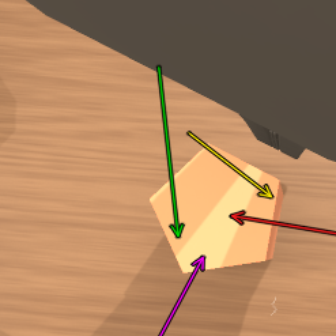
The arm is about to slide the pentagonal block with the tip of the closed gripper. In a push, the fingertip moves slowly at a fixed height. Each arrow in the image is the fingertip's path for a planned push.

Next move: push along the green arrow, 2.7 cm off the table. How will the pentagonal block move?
It slides, and turns counterclockwise by about 40° (seen from above).
